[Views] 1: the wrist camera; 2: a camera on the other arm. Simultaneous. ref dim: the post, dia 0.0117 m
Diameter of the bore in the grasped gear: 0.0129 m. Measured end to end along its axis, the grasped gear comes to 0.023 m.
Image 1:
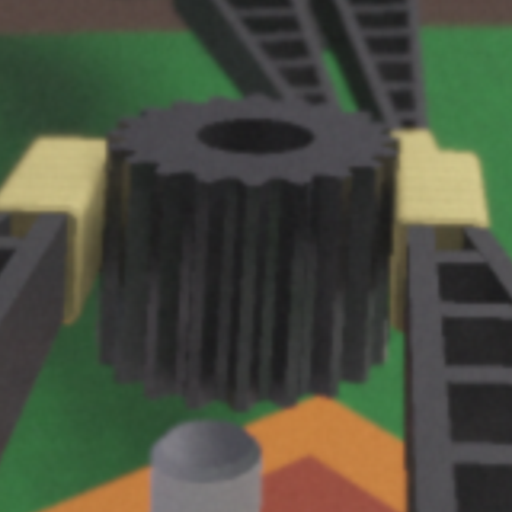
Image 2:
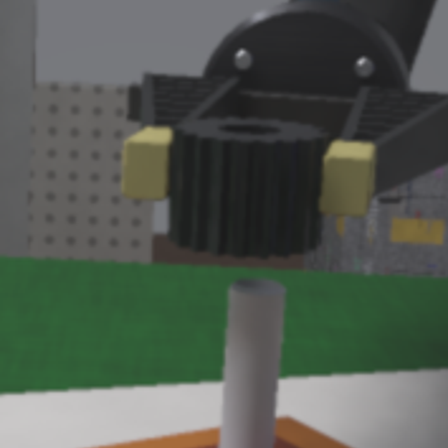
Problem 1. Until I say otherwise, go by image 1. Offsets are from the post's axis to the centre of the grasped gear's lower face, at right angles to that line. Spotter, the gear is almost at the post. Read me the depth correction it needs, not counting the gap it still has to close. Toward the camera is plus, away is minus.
+3.2 mm

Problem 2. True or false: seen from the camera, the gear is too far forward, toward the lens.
False

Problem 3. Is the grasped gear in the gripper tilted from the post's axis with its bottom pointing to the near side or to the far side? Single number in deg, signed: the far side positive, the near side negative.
-2

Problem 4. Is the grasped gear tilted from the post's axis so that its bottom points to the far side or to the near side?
Near side
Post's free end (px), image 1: [207, 443]
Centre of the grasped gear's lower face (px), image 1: [244, 342]
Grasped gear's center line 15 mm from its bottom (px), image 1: [251, 207]
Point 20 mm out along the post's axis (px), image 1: [215, 262]
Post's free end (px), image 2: [257, 283]
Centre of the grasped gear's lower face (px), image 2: [243, 240]
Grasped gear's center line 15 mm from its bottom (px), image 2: [247, 168]
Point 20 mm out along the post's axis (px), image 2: [264, 189]
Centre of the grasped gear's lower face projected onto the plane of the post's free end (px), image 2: [240, 285]
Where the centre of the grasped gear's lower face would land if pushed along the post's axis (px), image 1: [240, 427]

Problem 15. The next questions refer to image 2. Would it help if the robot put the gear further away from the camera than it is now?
Yes
